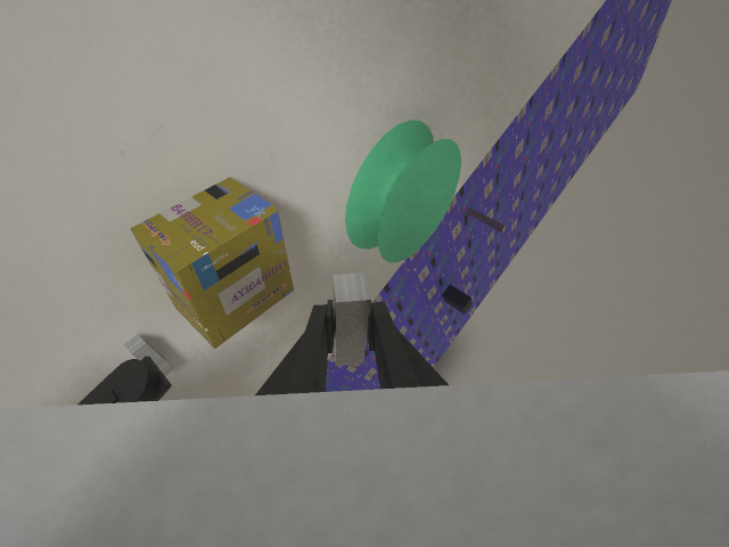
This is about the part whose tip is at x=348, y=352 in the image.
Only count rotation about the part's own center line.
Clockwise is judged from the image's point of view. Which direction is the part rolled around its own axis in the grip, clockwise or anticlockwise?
Anticlockwise
